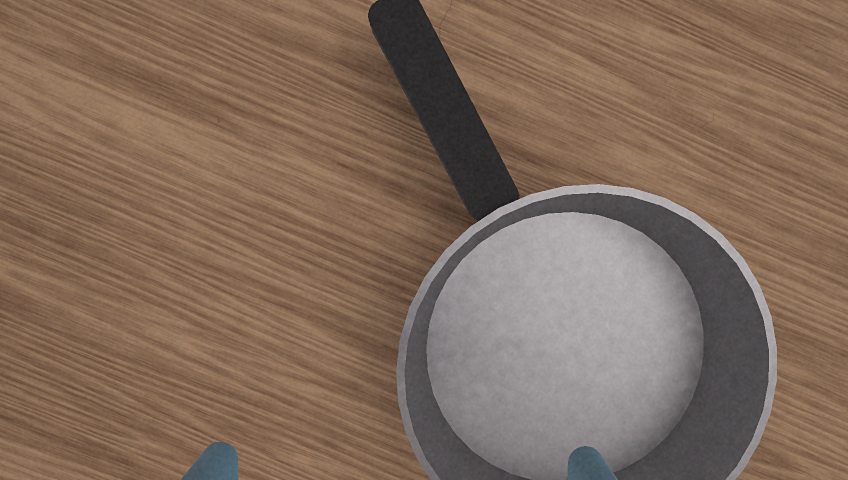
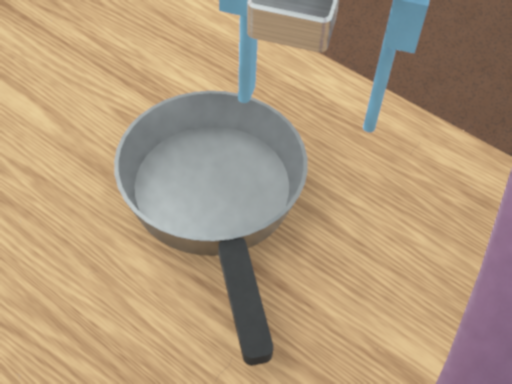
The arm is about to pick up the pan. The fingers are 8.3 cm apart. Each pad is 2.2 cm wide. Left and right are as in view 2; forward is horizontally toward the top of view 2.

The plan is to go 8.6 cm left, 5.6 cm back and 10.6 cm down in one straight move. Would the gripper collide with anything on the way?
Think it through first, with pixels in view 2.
Path of the gripper's tip: [308, 106] to [189, 248]
Height above the table: 13.2 cm to 2.6 cm
After 13.1 cm, a finger hits the pan at [141, 217].
Answer: Yes
